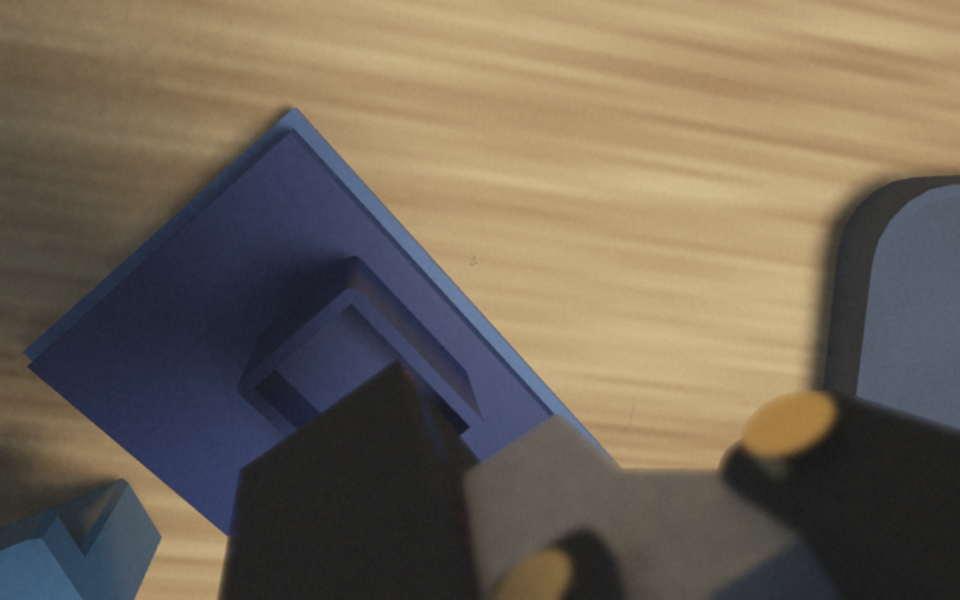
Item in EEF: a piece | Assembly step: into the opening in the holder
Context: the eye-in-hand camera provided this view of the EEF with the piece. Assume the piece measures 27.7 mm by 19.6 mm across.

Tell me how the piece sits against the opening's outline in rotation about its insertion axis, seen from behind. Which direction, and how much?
Clockwise, 6.0 degrees
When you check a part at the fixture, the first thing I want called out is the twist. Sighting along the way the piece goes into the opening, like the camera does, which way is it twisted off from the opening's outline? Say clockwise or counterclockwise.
clockwise
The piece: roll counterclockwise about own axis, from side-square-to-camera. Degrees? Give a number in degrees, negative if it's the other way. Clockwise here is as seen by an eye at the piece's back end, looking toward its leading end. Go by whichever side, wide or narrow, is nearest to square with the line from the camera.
26.9
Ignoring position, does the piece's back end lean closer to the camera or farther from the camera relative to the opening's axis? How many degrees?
farther, 3.1 deg
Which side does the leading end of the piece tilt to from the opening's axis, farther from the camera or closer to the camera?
closer
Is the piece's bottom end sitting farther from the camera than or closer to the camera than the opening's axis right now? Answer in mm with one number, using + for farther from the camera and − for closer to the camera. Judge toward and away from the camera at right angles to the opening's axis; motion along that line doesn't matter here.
-6.5
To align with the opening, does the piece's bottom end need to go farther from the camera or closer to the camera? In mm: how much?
farther, 6.5 mm
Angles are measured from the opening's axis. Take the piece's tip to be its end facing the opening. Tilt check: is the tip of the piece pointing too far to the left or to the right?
left
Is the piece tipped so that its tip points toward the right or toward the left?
Its tip points toward the left.
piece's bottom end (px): (398, 503)
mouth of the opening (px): (365, 408)
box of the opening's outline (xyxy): [253, 303, 470, 504]
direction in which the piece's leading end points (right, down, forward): [-0.19, -0.32, 0.93]
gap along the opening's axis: 39.9 mm
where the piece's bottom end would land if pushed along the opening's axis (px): (388, 368)
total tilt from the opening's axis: 4.7 deg
